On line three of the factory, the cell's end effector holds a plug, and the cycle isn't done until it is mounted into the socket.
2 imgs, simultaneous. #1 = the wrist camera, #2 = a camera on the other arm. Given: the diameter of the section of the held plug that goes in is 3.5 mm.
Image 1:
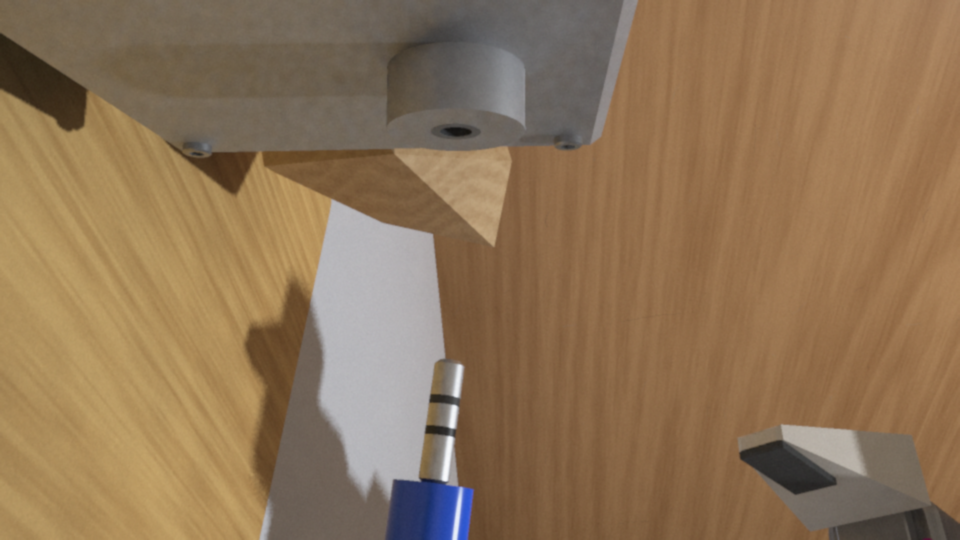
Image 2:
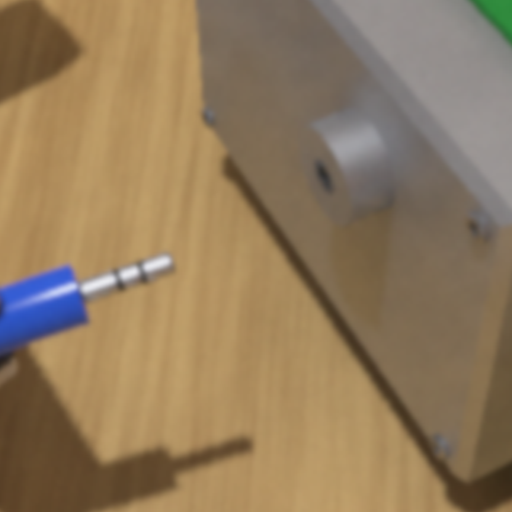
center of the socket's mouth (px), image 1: [455, 131]
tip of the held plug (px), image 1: [450, 361]
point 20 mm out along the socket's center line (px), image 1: [455, 300]
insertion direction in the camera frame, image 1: [0.00, -0.99, 0.15]
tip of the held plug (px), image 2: [173, 262]
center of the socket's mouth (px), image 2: [324, 176]
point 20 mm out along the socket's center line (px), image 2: [205, 226]
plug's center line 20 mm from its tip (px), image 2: [40, 307]
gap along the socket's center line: 26.7 mm
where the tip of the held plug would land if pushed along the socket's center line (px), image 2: [334, 193]
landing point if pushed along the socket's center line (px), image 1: [451, 139]

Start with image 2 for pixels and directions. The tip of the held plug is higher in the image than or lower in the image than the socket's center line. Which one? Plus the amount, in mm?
lower, 2.9 mm

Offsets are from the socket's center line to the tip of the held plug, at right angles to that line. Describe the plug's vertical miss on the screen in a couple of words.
Too far down

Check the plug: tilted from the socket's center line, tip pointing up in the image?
no

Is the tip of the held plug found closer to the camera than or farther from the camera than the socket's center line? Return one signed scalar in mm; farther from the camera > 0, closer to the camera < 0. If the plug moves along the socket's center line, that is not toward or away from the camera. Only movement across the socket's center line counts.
-1.1

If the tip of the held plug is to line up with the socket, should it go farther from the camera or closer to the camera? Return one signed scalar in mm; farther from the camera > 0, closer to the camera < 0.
1.1

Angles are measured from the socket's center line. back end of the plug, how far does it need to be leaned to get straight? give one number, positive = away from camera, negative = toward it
-11°

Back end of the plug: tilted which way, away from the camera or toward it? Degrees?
Away from the camera, 11°

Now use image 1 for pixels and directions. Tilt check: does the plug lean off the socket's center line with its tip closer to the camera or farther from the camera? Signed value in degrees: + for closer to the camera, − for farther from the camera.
-9

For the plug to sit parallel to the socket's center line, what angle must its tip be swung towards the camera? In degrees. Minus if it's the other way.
9
